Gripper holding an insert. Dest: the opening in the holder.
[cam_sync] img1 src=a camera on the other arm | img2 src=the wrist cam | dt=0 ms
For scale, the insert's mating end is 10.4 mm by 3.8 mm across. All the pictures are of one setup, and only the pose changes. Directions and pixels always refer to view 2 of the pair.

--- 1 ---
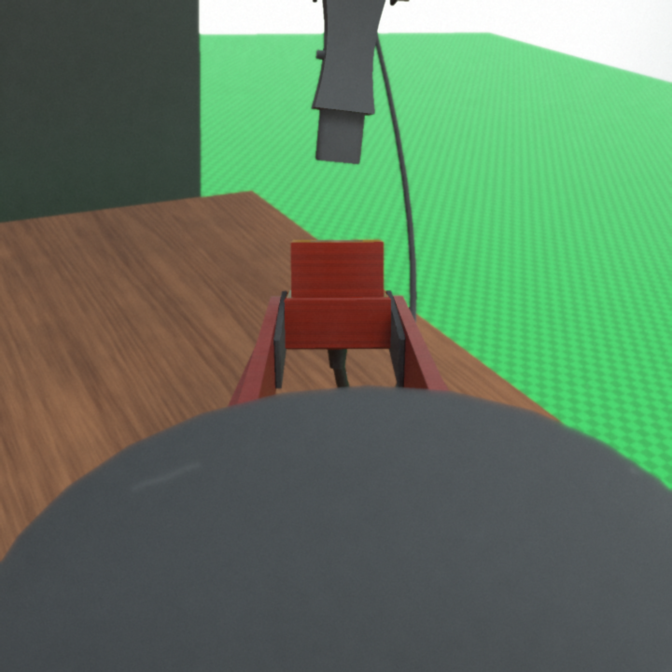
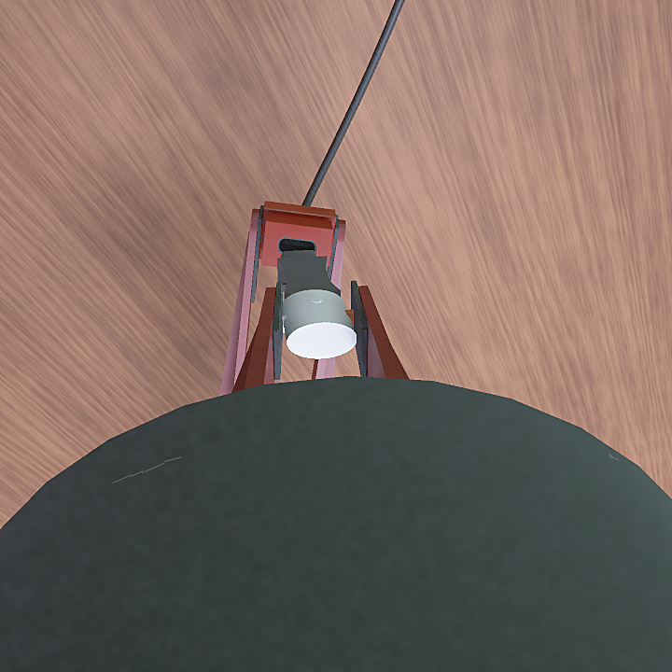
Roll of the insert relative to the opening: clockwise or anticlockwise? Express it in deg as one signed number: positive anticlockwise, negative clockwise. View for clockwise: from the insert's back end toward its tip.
8
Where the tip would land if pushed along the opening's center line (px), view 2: (298, 241)

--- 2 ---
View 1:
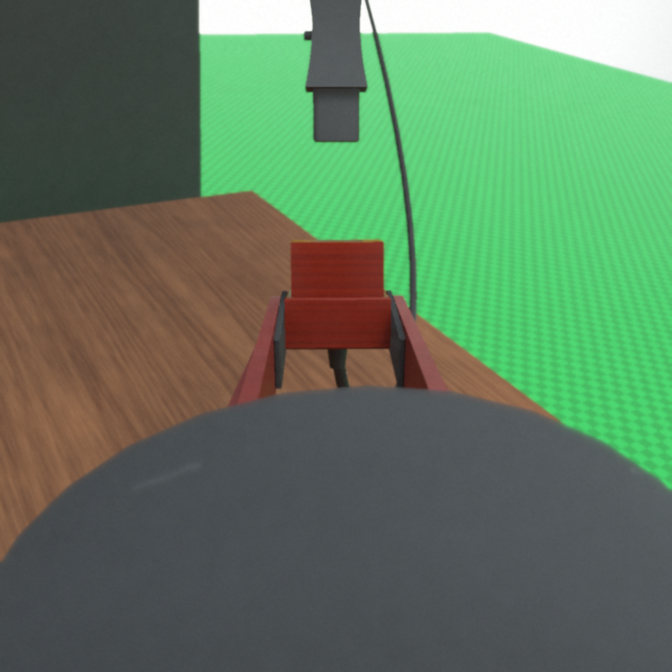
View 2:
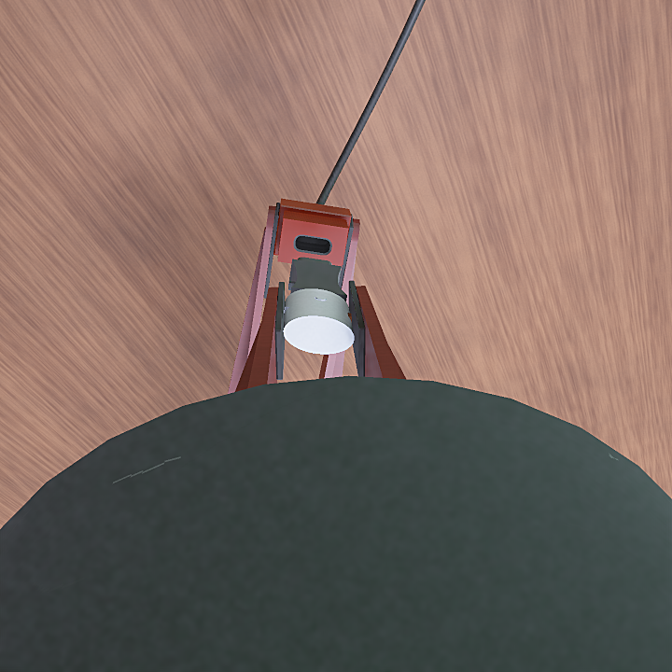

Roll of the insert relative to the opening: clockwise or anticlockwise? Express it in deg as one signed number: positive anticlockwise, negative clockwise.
0
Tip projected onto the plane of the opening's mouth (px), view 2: (312, 245)

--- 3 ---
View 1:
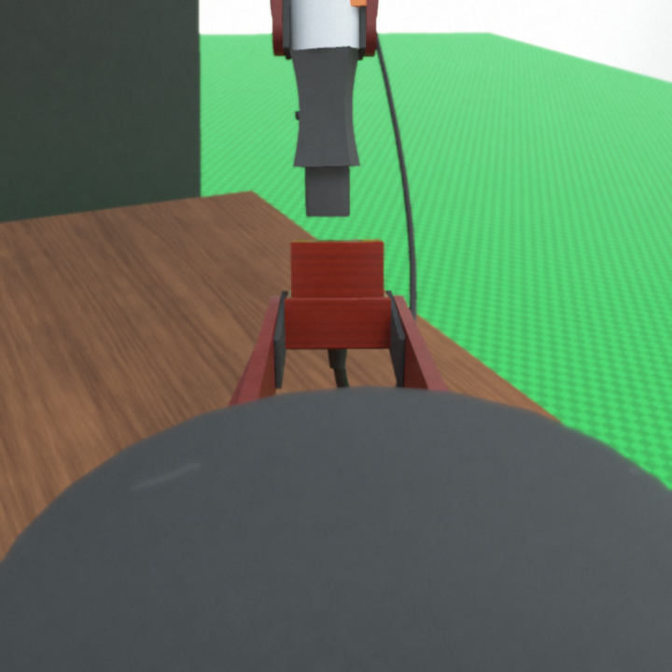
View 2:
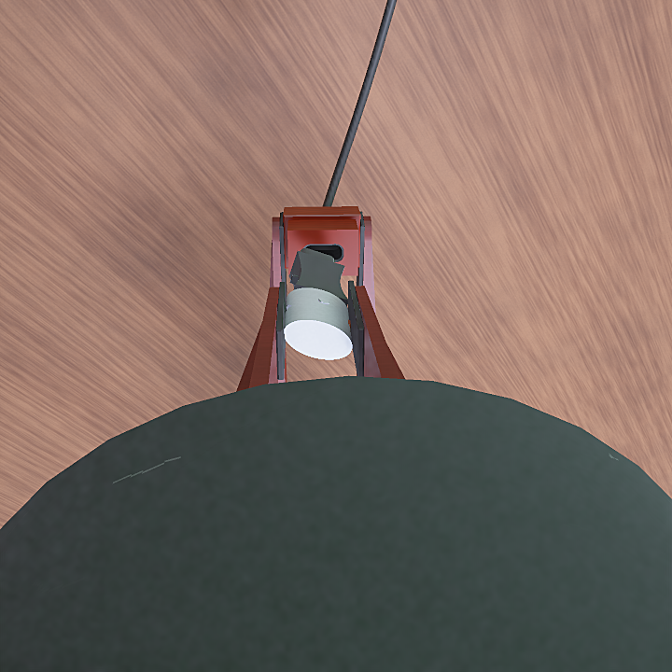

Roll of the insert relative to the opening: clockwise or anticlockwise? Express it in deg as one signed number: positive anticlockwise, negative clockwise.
-19
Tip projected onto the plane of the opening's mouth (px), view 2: (316, 252)

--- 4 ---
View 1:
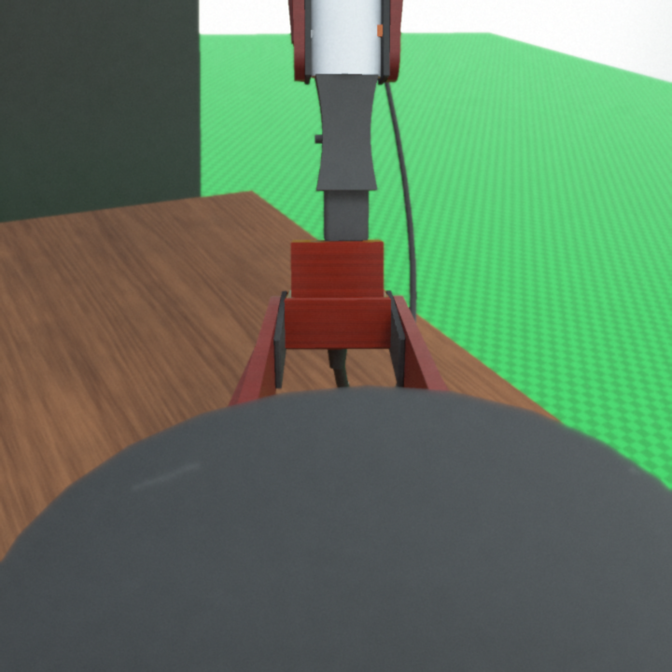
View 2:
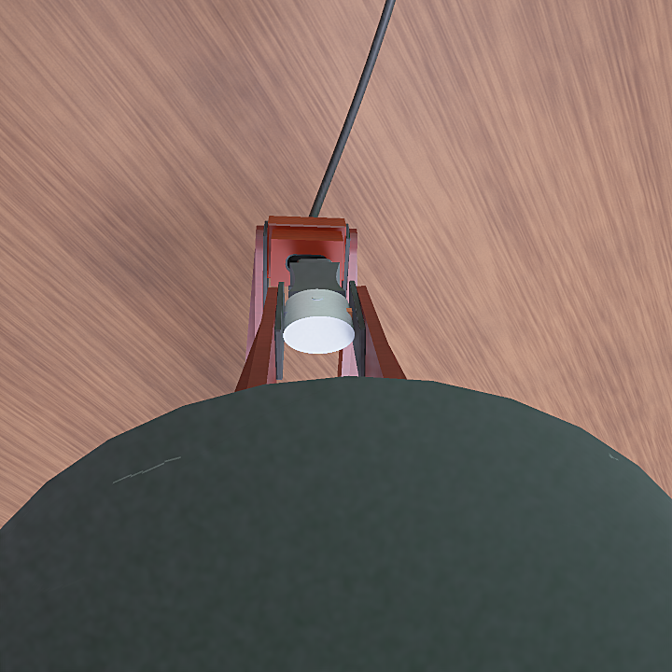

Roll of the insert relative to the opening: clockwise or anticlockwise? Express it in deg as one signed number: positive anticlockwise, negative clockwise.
3
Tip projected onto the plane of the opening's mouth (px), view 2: (314, 264)

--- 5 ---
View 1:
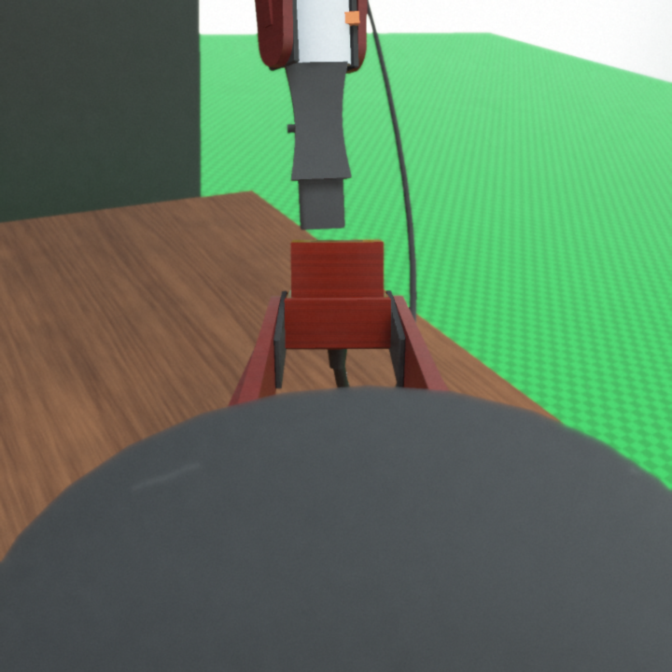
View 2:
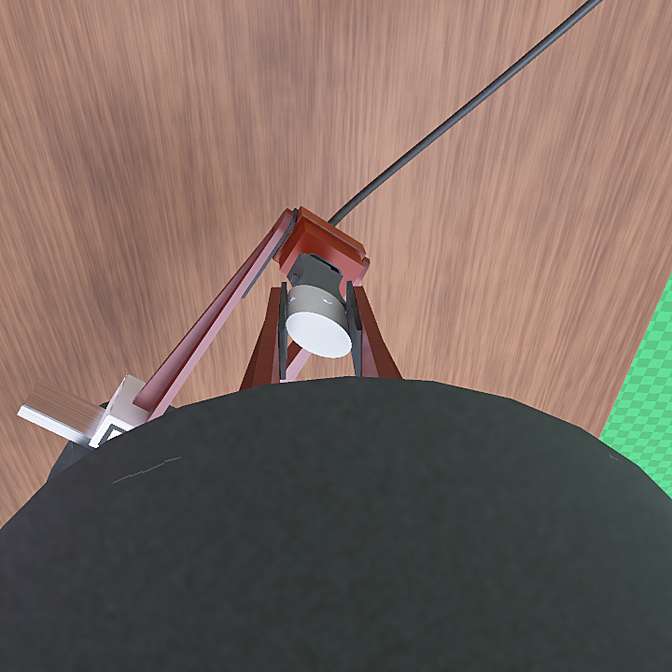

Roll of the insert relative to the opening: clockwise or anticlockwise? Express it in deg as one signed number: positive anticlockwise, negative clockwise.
4
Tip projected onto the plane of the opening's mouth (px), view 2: (313, 262)
